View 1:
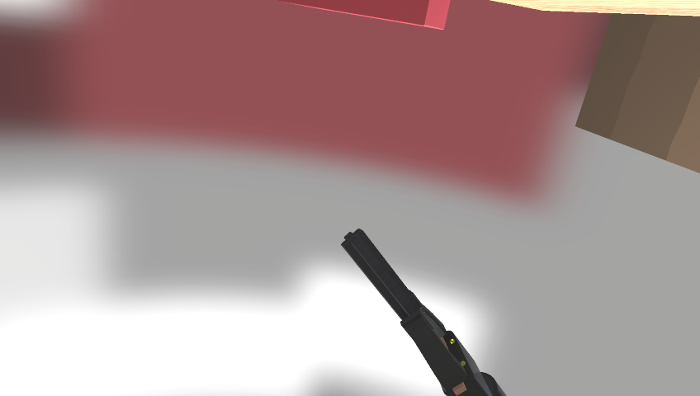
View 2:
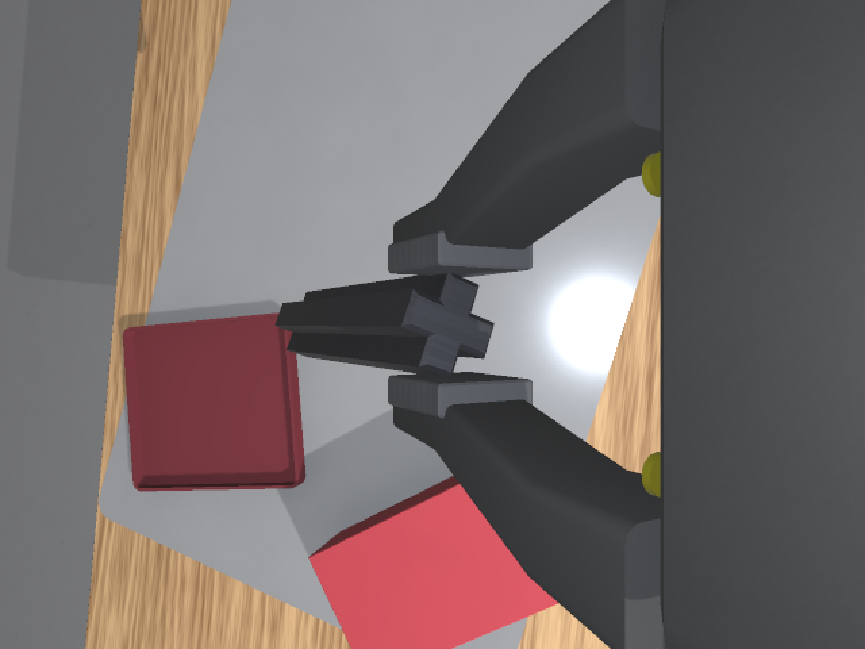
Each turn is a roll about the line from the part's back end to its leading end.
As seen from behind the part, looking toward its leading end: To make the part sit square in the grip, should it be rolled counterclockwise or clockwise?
counterclockwise
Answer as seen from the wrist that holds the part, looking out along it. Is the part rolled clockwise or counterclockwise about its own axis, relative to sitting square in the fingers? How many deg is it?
19 degrees clockwise
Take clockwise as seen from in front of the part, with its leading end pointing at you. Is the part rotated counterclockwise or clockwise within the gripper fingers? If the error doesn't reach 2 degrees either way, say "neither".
counterclockwise
